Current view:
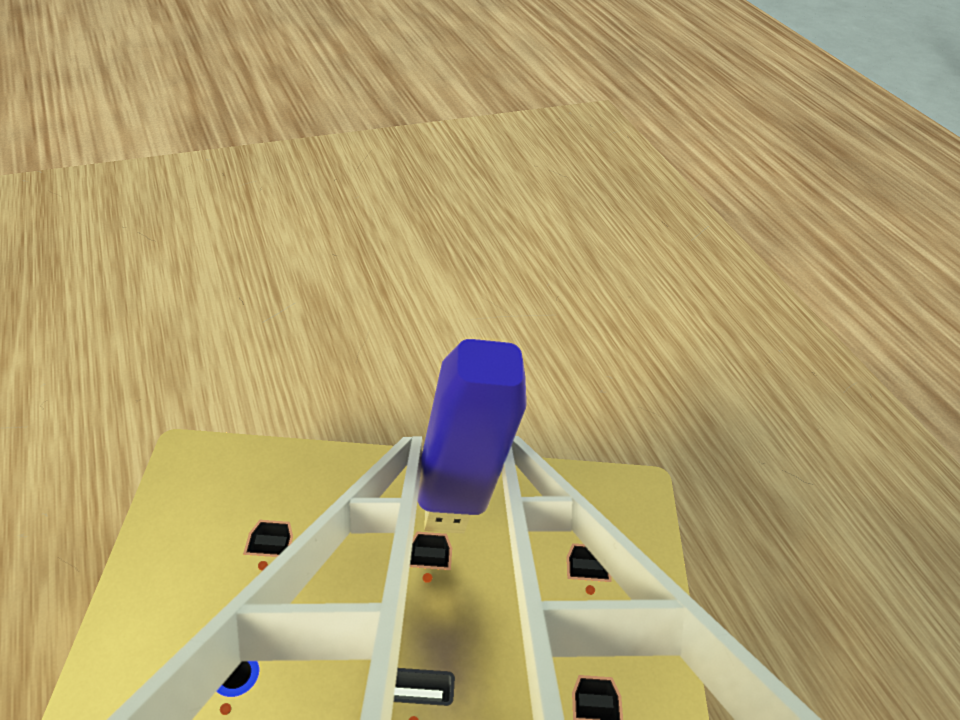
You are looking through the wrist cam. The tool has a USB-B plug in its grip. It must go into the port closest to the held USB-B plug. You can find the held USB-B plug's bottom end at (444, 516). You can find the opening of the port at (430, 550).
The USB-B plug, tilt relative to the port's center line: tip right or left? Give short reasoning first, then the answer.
Tip at (444, 516)
50 mm back along its center line: (487, 371)
If it were straight, that would be at (458, 338)
The difference has a component of 30.7 px right
At about 6.45 px/mm, that's 30.7 / 6.45 = 4.8 mm
Its upper end leans asin(4.8 / 50) = 6° that way, so its tip points left
Answer: Left
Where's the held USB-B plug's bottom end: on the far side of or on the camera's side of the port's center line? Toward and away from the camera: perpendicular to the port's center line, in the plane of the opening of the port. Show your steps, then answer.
Tip at (444, 516), port at (430, 550)
Gap along the axis ≈ 12.4 mm
Pushed straight in, it lands at (442, 548)
Its miss has a component of 2.5 px away from the camera
Scale that way ≈ 4.14 px/mm
Offset = 2.5 / 4.14 = 0.6 mm
Answer: Far side
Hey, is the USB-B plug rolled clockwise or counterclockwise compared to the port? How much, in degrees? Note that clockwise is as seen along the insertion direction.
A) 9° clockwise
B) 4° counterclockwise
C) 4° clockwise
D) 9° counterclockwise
B
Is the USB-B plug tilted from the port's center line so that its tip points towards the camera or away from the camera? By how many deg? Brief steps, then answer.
Tip at (444, 516)
50 mm back along its center line: (487, 371)
If it were straight, that would be at (458, 338)
The difference has a component of 28.3 px towards the camera
At about 4.57 px/mm, that's 28.3 / 4.57 = 6.2 mm
Its upper end leans asin(6.2 / 50) = 7° that way, so its tip points away from the camera
Answer: Away, 7°
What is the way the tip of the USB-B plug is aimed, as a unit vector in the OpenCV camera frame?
[-0.17, 0.60, 0.79]
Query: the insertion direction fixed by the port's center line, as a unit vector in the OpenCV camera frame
[-0.07, 0.70, 0.71]
